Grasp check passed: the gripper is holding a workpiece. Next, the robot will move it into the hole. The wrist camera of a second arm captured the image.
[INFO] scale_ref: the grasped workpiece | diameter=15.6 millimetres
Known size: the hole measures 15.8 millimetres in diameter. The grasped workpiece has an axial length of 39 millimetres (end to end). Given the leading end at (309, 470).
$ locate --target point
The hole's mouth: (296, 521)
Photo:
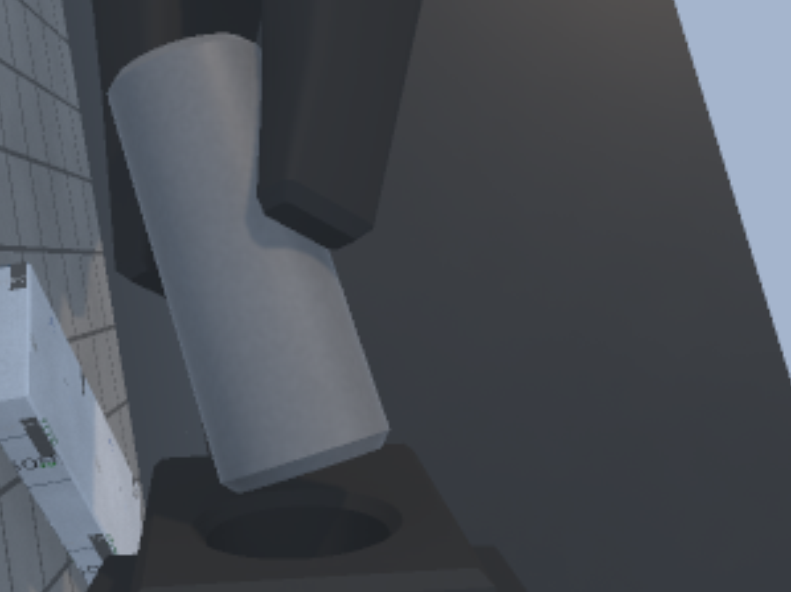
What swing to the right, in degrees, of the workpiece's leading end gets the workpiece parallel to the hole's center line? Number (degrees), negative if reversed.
-14
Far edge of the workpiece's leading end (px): (313, 467)
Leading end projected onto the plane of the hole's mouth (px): (313, 515)
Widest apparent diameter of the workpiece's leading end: 149 px
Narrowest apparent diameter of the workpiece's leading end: 4 px
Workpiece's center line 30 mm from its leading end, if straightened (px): (285, 127)
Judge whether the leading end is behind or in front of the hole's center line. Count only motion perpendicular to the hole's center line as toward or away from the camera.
Behind
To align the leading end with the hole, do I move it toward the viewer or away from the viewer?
Toward
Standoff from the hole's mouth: 4 mm
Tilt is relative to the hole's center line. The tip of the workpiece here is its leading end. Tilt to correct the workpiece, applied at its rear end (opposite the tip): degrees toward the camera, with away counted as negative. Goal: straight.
15°
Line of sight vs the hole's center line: 72°
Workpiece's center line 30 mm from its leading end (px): (209, 151)
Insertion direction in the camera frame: [0.07, 1.00, -0.06]
